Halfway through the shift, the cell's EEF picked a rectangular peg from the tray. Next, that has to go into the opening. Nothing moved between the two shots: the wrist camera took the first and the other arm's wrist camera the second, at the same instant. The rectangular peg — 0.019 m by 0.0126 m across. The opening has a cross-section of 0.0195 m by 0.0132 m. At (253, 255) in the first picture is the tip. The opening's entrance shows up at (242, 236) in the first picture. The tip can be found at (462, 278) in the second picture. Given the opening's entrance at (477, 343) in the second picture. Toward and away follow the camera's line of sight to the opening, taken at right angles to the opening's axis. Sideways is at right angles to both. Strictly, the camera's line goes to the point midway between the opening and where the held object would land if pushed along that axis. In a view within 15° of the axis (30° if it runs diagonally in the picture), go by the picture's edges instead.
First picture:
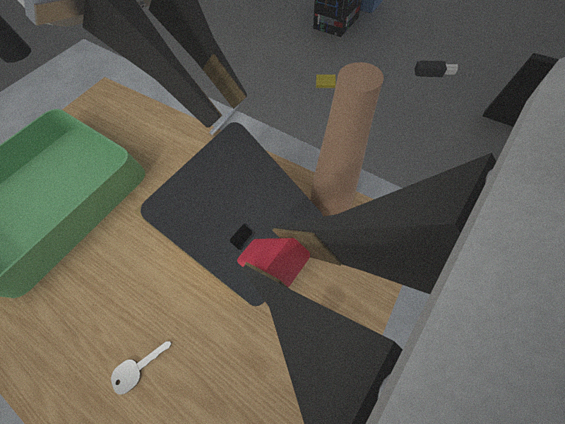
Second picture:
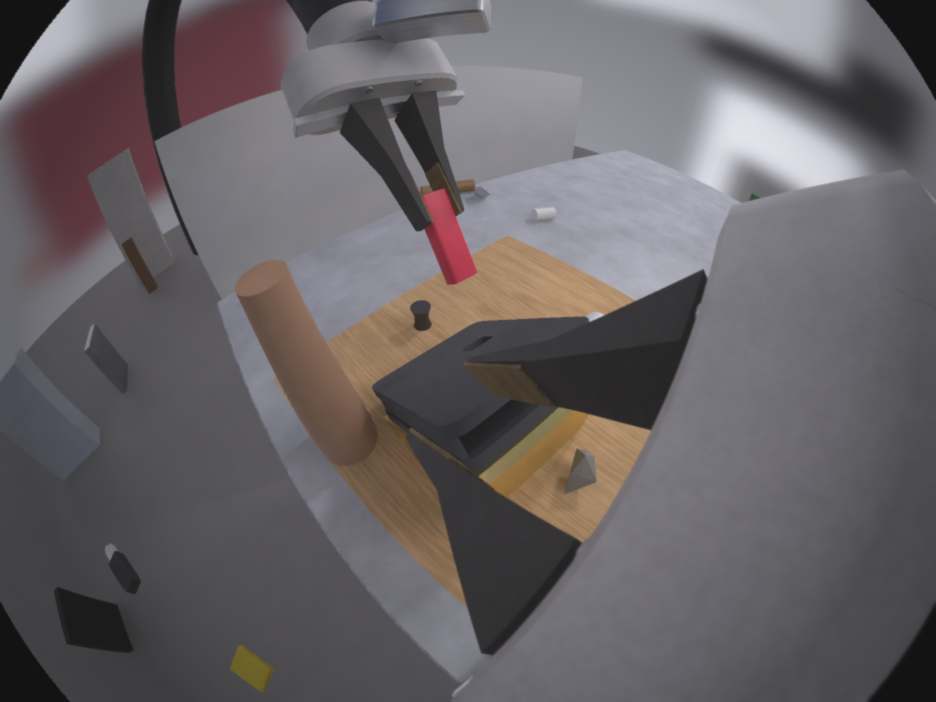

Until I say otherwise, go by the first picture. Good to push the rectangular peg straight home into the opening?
Not yet. Swing the rectangular peg's tail end 3.5° toward the bottom of the picture and 5.2° to the far side, pivoting on its tip. Shift the rectangular peg 10.1 mm toward the top of the picture and 2.4 mm to the far side. Then slide it straight in.
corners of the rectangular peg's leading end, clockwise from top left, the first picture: (255, 237), (269, 249), (250, 273), (235, 260)
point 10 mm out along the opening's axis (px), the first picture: (246, 237)
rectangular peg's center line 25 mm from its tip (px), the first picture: (265, 257)
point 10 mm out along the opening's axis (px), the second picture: (470, 329)
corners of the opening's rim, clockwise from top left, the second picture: (460, 350), (482, 336), (494, 336), (470, 351)
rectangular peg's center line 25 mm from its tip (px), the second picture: (447, 242)
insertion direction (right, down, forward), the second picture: [0.40, 0.87, 0.29]
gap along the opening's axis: 41.1 mm
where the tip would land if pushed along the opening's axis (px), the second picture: (487, 336)
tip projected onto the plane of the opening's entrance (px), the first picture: (235, 248)
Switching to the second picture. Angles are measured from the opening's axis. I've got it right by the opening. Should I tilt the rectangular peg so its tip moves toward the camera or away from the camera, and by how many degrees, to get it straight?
Tip toward the camera, 6.0°
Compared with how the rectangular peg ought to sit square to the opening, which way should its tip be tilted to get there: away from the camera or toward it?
Toward it
